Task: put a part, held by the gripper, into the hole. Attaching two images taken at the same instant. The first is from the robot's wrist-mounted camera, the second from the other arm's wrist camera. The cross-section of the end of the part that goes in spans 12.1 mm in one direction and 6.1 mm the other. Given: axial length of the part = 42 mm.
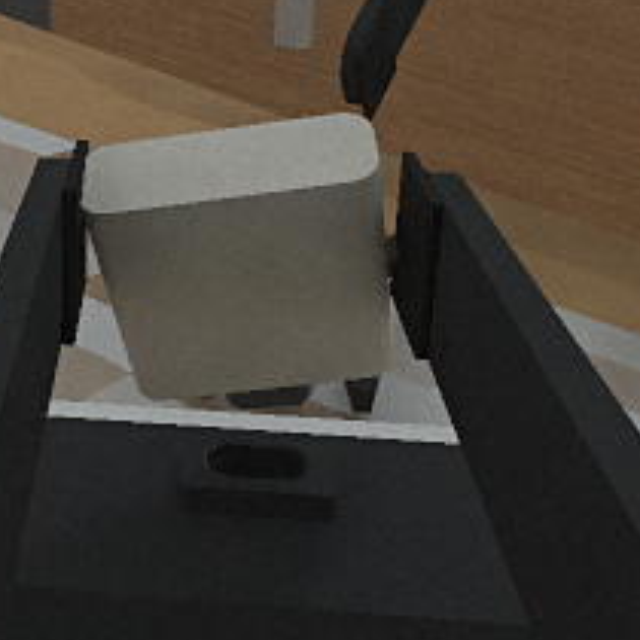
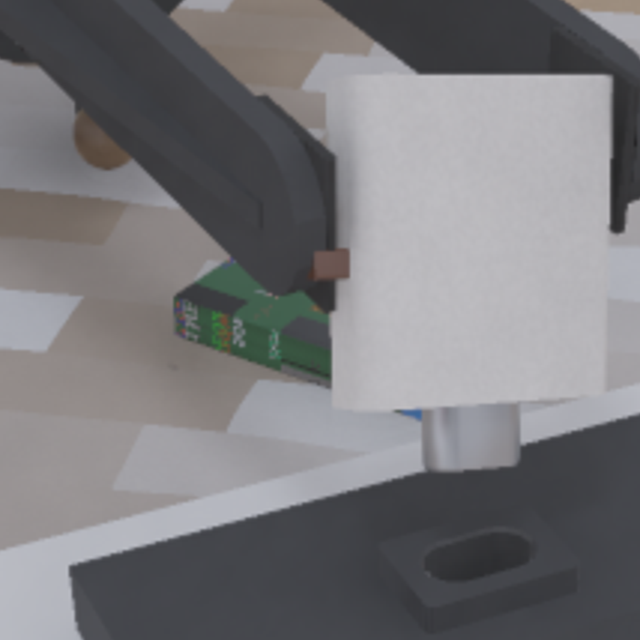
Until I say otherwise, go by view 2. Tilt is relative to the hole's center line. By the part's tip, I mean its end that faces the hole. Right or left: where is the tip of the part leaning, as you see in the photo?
right
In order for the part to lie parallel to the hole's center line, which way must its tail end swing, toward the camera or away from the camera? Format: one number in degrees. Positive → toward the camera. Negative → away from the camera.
26
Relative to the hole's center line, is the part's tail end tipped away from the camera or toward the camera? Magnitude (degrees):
Away, 26°
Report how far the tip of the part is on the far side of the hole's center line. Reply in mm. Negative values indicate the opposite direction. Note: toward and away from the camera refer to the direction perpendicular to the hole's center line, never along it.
0.8
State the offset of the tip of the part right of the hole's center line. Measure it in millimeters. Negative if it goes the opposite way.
-1.4
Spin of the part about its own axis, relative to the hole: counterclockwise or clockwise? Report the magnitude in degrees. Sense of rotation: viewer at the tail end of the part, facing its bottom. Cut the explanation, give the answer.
Counterclockwise, 3°
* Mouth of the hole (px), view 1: (257,459)
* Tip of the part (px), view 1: (269,388)
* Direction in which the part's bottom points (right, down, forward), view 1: [0.18, 0.73, 0.65]
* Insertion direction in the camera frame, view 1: [-0.02, 0.95, 0.31]
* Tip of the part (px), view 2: (470,466)
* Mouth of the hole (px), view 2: (478,553)
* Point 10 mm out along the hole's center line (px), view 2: (482,482)
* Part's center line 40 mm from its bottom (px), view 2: (471,94)
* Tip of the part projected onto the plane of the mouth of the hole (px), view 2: (467,549)
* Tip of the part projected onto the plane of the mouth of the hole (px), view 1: (264,465)
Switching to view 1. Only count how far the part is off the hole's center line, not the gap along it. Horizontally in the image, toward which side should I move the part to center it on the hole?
The left.
